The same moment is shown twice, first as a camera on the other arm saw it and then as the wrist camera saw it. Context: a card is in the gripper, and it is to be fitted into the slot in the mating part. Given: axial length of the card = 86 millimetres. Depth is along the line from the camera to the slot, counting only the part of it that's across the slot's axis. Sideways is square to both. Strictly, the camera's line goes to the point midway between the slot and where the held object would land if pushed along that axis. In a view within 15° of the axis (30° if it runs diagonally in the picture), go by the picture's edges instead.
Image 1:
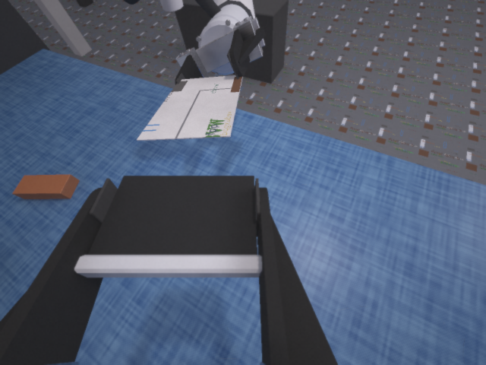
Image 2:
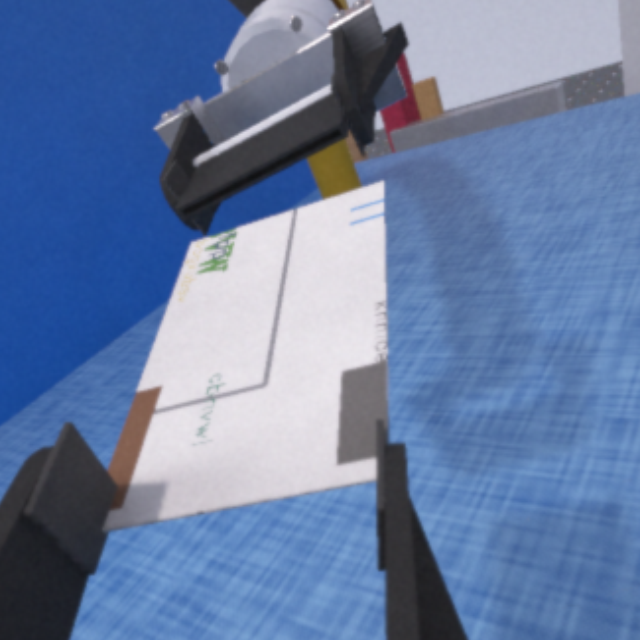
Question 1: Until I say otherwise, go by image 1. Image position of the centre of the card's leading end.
(182, 138)

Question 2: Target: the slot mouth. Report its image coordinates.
(190, 178)

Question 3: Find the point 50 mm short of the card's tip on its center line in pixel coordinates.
(201, 97)

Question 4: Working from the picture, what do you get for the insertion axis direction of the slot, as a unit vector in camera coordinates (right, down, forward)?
[0.00, 0.79, -0.61]

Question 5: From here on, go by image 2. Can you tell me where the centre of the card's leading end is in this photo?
(284, 214)

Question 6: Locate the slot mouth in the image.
(258, 174)

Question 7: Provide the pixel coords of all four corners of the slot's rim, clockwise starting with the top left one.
(183, 209), (337, 129), (340, 135), (186, 214)

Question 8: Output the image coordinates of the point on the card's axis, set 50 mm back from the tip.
(257, 350)

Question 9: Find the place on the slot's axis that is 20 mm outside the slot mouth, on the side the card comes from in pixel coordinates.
(250, 202)

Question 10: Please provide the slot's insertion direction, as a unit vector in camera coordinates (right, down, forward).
[-0.06, -0.71, 0.71]

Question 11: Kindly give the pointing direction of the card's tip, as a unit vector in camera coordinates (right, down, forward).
[-0.02, -0.78, 0.62]

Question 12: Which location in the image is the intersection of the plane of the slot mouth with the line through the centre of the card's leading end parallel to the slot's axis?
(292, 169)

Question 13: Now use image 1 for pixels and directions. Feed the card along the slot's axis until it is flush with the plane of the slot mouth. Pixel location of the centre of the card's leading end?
(170, 182)

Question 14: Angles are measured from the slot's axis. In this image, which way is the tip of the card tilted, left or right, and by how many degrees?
Left, 6 degrees

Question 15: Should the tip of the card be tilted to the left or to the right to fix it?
The tip should be tilted to the right.

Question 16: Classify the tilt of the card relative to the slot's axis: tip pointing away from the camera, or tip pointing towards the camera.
Towards

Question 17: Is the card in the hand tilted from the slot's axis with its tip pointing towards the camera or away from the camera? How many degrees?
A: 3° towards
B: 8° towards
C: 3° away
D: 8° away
A

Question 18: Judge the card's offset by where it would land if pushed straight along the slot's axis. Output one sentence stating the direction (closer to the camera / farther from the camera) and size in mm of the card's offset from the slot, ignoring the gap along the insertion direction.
The card is 6.4 mm farther from the camera.

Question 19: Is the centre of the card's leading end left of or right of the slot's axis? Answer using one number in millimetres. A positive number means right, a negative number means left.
-8.1

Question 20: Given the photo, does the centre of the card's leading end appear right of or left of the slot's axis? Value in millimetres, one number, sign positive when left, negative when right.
8.1

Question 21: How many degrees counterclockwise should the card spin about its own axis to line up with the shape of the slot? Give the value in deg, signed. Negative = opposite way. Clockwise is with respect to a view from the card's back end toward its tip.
6

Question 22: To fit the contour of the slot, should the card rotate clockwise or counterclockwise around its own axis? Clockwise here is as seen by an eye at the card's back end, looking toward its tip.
Counterclockwise

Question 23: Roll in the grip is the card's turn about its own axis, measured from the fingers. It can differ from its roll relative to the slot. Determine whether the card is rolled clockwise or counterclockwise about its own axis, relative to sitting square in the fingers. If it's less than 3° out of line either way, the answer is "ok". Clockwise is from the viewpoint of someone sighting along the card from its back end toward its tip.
Counterclockwise
